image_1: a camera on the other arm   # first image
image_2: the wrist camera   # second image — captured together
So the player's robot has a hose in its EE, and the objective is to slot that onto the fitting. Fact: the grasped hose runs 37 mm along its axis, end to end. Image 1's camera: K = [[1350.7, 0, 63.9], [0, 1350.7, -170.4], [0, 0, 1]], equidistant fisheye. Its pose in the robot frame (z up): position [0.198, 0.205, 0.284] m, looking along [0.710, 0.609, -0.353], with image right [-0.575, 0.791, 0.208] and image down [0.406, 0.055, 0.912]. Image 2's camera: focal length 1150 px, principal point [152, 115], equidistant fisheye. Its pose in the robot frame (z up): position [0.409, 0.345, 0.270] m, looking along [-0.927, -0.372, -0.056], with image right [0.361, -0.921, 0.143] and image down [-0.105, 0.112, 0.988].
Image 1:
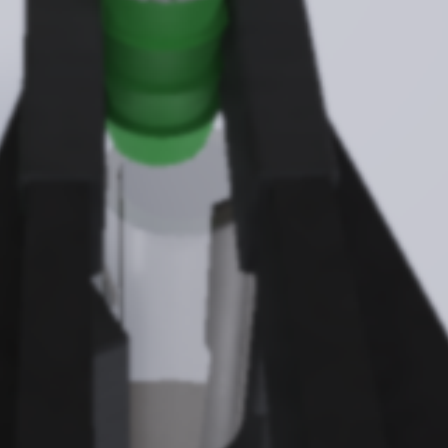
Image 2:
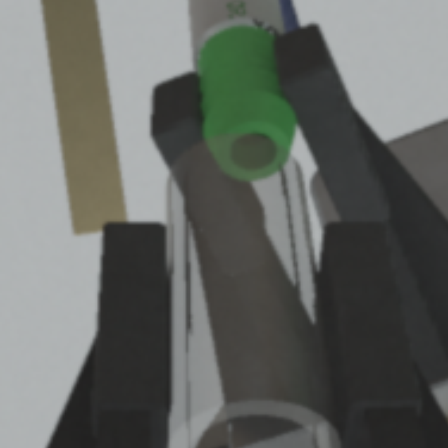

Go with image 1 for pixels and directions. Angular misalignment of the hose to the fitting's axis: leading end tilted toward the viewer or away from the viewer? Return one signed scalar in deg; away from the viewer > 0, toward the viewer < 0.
-1
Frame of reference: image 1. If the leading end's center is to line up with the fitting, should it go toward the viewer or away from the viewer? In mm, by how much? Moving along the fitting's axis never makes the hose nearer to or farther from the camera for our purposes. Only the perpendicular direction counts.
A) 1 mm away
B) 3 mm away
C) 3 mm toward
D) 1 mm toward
D
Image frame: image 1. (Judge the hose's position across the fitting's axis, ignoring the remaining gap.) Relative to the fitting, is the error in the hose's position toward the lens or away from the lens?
Away from the lens
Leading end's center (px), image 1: [180, 175]
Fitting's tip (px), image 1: [158, 133]
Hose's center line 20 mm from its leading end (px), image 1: [176, 312]
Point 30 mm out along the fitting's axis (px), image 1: [150, 344]
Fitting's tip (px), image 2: [253, 151]
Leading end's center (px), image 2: [235, 186]
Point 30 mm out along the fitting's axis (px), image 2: [277, 342]
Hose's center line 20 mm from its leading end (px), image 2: [244, 315]
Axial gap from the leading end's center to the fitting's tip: 6 mm
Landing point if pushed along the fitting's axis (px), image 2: [231, 151]
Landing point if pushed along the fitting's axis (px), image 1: [183, 124]
